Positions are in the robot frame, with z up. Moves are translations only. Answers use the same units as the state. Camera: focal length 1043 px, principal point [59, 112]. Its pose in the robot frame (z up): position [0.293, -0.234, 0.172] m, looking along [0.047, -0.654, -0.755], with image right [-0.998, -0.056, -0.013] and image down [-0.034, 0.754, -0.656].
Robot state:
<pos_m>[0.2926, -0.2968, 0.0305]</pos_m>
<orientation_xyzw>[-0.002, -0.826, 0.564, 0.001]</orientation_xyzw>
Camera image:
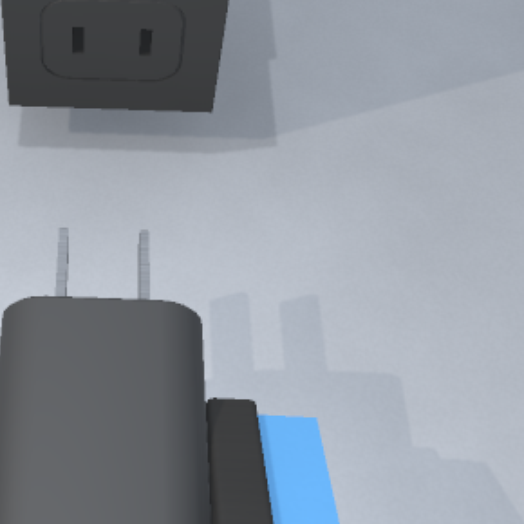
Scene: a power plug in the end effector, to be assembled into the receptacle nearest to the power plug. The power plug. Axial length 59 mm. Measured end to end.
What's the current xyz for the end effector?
[0.2926, -0.2968, 0.0305]

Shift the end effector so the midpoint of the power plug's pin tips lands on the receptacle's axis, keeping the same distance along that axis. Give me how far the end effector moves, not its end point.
[-0.0002, 0.0000, -0.0001]

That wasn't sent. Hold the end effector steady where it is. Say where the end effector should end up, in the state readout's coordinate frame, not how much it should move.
[0.2926, -0.2968, 0.0305]
